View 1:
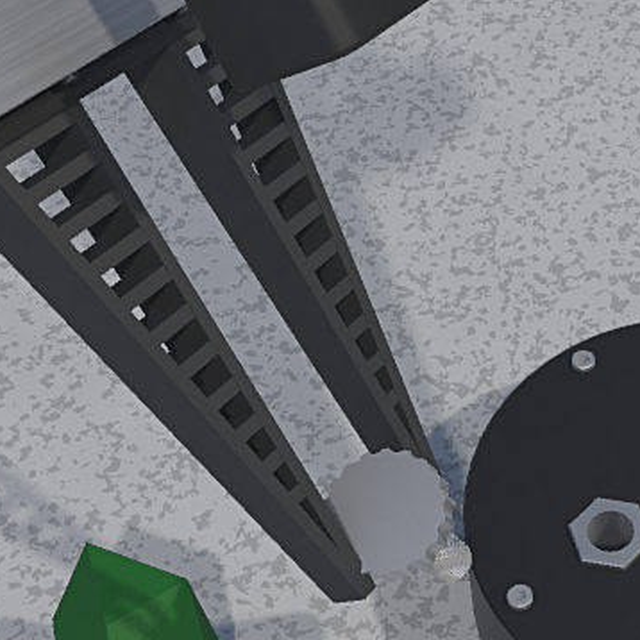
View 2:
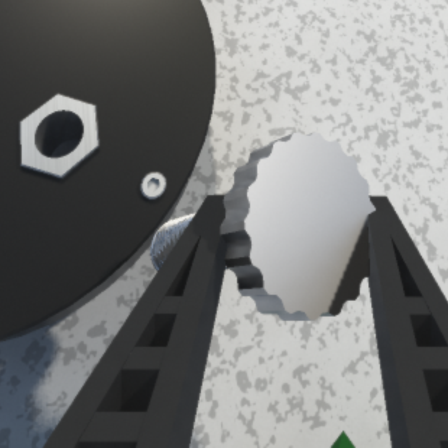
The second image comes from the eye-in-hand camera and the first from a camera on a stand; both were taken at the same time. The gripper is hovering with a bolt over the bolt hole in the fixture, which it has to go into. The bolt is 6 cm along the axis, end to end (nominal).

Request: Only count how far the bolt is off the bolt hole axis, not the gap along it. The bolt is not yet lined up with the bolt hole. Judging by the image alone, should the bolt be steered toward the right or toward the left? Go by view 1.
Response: Toward the right
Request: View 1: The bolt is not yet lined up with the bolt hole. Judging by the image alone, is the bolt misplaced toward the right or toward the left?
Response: Toward the left
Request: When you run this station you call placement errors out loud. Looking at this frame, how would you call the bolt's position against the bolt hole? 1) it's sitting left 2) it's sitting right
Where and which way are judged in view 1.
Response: 1
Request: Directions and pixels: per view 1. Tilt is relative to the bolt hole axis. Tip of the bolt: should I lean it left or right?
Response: Left.
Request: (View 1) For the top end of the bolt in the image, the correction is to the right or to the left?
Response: right
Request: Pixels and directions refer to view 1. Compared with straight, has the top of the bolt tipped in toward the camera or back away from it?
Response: It has tipped 19 degrees in toward the camera.
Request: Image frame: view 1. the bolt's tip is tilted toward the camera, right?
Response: no
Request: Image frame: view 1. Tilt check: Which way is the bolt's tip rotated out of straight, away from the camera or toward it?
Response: The tip is rotated 19° away from the camera.
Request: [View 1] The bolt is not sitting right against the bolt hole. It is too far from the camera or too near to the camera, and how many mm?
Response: Too near to the camera, by 14 mm.
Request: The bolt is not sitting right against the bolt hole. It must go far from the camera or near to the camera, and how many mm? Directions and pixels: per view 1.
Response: Far from the camera, by 14 mm.
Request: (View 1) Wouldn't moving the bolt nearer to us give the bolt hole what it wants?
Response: No
